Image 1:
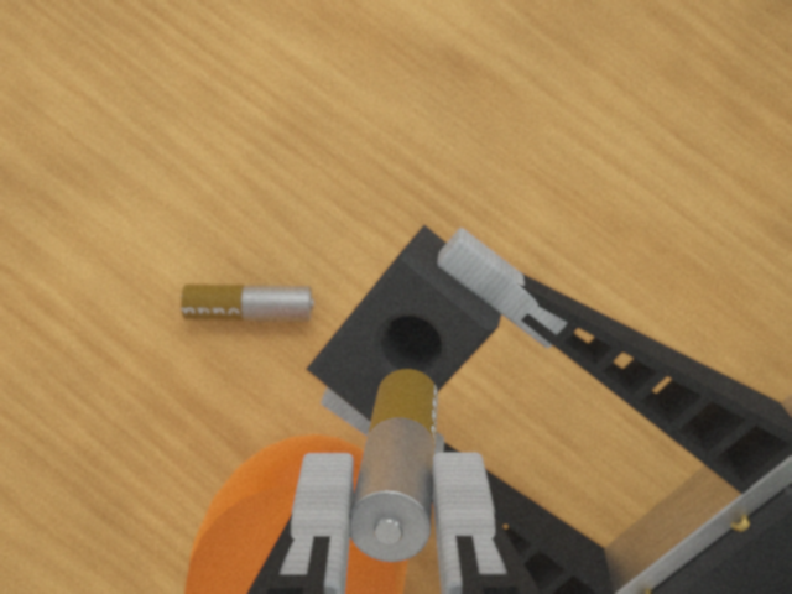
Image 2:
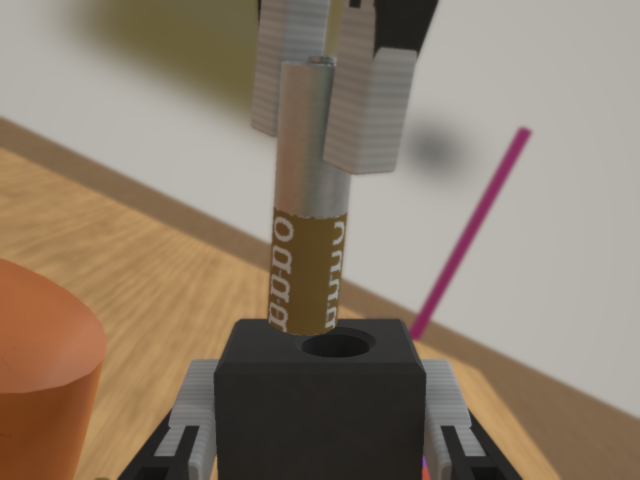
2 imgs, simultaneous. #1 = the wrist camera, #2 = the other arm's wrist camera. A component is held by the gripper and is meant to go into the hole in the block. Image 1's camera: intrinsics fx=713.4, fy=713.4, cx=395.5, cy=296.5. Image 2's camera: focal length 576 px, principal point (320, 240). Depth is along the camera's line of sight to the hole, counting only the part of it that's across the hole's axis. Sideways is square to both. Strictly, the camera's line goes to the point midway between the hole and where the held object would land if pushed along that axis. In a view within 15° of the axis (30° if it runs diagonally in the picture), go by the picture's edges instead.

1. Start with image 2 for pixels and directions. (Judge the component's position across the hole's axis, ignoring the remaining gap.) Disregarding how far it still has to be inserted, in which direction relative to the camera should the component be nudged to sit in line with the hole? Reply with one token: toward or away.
away
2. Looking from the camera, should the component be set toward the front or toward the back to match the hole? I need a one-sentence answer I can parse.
It should be set toward the back.
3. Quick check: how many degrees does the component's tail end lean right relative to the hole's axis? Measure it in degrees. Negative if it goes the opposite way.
4.6
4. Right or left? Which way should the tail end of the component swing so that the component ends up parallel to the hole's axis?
Left
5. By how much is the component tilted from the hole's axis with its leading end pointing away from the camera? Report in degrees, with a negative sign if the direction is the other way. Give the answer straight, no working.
6.5
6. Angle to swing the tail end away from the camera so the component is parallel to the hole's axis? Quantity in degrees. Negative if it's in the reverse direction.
6.5
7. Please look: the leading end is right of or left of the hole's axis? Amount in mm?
Left, 7.0 mm
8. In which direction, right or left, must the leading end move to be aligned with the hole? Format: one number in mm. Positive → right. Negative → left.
7.0
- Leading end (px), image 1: (407, 396)
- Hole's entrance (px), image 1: (410, 347)
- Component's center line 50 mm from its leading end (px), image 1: (388, 528)
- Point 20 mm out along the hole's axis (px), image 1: (391, 381)
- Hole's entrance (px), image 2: (335, 341)
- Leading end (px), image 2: (302, 320)
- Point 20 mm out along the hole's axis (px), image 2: (335, 251)
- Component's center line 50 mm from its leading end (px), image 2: (322, 63)
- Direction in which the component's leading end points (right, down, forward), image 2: [-0.08, 0.95, 0.31]
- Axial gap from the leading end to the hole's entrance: 7.2 mm
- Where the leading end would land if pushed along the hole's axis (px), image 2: (302, 353)
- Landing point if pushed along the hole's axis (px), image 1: (413, 383)
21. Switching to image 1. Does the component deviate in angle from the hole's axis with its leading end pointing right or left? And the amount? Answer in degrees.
Left, 7.4°
